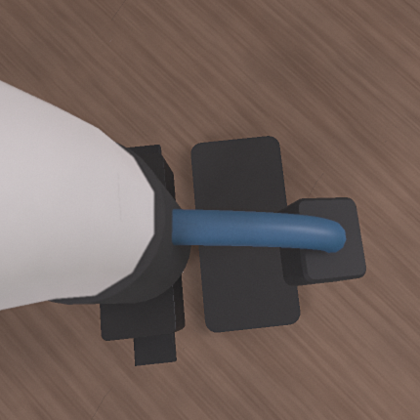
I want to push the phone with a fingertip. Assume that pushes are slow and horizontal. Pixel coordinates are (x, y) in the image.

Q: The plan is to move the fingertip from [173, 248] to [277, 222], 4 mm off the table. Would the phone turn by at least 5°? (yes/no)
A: no
